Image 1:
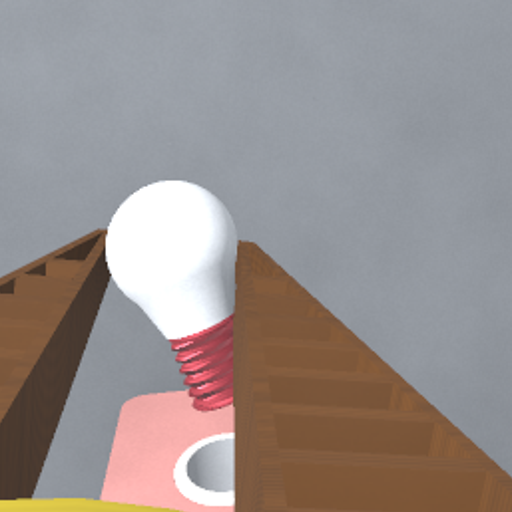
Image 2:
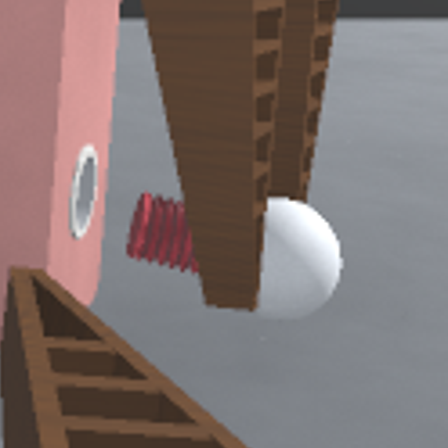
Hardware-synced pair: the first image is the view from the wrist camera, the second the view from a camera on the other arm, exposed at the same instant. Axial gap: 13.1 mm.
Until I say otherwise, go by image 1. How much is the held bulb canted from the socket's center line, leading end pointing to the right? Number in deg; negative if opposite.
17
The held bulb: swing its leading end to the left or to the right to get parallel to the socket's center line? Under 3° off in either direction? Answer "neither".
Left
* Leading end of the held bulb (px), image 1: (228, 393)
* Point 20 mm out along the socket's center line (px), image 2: (167, 203)
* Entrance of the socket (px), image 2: (86, 192)
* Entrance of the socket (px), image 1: (227, 463)
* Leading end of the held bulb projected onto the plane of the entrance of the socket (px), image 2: (83, 216)
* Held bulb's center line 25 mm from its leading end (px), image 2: (235, 249)
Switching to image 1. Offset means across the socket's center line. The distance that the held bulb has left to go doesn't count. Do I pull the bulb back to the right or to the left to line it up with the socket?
left
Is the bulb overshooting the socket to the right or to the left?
right
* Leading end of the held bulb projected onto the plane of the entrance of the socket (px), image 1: (231, 446)
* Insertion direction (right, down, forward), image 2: [-0.96, -0.11, 0.27]
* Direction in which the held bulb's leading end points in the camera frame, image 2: [-0.97, -0.25, -0.06]
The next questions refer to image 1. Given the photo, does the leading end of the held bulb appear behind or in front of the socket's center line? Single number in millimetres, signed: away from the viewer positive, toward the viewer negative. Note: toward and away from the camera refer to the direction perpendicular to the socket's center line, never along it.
6
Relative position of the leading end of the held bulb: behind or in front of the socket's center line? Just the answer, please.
Behind
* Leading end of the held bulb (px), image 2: (135, 224)
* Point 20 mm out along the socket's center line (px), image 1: (221, 377)
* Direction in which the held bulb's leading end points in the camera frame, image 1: [0.36, 0.93, -0.04]
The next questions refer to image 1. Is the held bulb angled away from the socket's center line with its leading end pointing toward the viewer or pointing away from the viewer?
Toward
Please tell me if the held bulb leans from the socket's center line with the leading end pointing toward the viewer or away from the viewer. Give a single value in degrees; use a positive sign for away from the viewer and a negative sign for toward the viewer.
-11
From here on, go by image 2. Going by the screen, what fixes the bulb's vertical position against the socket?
Bring it higher
